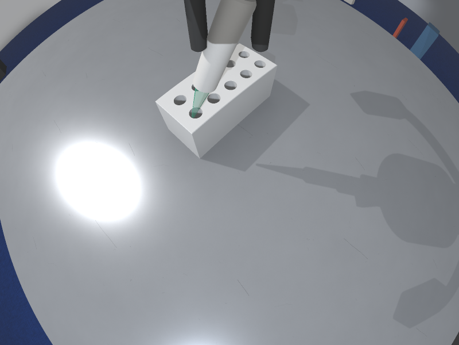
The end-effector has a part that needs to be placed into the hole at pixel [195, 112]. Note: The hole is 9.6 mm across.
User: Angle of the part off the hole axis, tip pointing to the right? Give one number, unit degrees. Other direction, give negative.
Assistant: -19

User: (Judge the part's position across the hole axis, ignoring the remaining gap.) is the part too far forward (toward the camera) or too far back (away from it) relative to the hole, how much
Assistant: too far forward, 8 mm

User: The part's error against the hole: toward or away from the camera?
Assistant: Toward
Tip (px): [193, 116]
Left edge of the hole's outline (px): [189, 114]
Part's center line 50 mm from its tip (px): [214, 59]
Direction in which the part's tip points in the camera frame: [-0.33, 0.32, 0.89]
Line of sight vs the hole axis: 36°
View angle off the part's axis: 35°
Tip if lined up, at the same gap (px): [194, 105]
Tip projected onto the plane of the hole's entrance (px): [194, 123]
